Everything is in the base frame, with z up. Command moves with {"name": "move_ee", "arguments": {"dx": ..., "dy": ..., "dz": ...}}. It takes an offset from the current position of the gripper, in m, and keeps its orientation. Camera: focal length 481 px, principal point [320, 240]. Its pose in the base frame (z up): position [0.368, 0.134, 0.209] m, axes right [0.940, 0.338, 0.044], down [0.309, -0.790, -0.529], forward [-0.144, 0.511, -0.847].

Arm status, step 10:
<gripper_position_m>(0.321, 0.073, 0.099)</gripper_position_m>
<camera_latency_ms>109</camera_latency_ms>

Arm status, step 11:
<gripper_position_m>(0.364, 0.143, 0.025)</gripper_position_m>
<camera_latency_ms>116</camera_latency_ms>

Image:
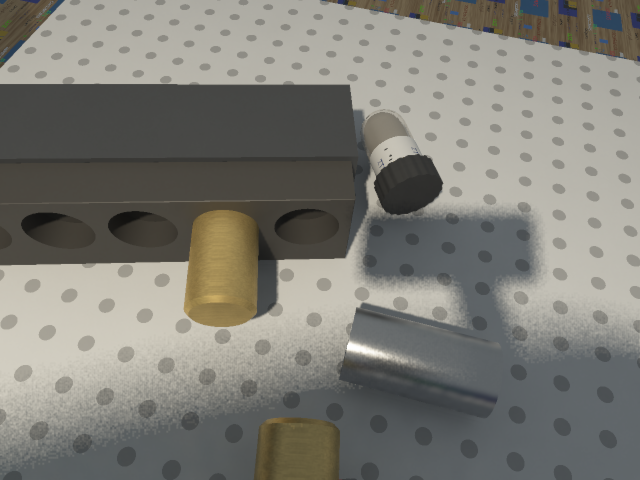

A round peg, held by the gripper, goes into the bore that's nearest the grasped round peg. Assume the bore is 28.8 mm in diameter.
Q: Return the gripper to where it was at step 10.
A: {"name": "move_ee", "arguments": {"dx": -0.043, "dy": -0.070, "dz": 0.074}}
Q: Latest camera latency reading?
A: 116 ms
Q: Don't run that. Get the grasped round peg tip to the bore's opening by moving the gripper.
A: {"name": "move_ee", "arguments": {"dx": -0.027, "dy": 0.078, "dz": 0.001}}
